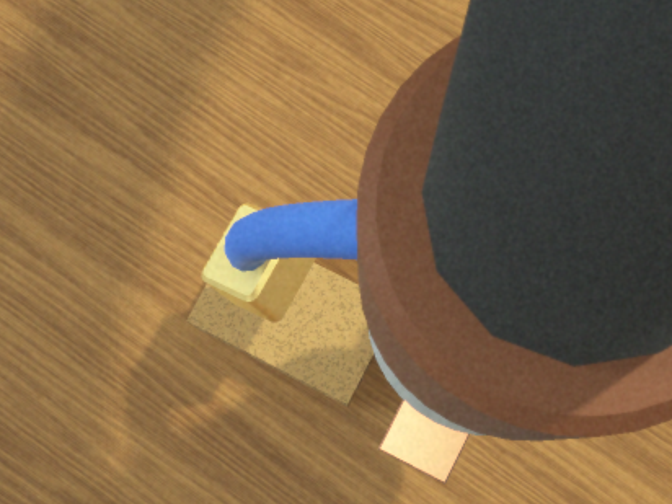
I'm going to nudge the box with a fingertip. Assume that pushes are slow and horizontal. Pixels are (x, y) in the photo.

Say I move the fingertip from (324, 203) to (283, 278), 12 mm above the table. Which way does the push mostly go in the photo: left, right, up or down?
down

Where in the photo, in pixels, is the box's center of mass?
(294, 317)

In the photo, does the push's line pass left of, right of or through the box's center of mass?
Left of it

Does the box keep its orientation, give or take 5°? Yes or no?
No
